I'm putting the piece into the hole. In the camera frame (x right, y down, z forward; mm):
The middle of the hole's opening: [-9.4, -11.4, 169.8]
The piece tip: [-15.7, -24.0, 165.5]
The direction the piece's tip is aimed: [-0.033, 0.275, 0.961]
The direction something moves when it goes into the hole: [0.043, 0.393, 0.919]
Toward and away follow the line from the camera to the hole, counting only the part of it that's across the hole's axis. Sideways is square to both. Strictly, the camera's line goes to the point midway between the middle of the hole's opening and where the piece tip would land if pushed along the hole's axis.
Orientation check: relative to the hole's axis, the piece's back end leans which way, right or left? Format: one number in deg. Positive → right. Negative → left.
3
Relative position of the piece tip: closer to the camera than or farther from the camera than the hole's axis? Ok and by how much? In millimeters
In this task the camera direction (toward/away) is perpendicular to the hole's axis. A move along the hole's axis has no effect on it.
11 mm farther
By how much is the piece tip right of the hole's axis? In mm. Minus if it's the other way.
-4
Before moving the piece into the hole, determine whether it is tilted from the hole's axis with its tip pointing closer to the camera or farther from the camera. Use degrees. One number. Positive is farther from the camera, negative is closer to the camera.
8
